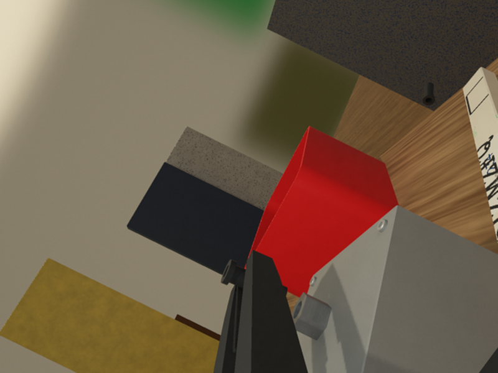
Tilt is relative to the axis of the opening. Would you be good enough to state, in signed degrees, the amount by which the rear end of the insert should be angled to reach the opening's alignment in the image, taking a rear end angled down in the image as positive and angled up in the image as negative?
-2.8°
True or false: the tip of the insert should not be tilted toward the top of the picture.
True
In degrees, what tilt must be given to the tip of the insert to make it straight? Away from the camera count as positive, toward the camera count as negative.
-5.7°
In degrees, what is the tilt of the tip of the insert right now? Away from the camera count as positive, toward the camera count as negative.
+5.7°
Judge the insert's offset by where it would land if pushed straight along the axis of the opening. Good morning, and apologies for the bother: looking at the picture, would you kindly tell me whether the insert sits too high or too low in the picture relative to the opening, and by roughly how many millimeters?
Too high, by 2 mm
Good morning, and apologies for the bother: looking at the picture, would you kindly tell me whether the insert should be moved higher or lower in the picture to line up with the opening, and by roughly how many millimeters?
Lower, by 2 mm
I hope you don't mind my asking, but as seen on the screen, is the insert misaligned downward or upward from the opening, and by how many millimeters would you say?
Upward, 2 mm
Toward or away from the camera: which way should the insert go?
Away from the camera
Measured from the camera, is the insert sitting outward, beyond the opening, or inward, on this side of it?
Inward
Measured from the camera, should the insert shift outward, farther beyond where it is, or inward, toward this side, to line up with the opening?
Outward
